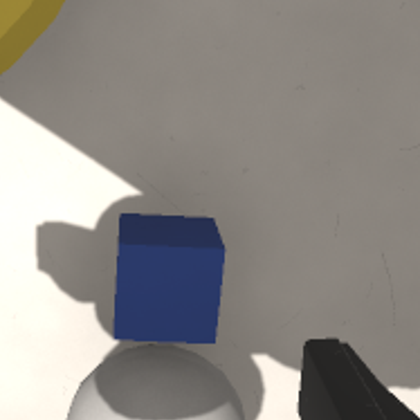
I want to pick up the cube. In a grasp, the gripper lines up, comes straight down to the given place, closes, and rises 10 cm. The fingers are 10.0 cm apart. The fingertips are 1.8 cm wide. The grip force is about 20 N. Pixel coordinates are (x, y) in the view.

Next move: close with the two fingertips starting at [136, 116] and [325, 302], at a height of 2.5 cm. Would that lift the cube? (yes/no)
no
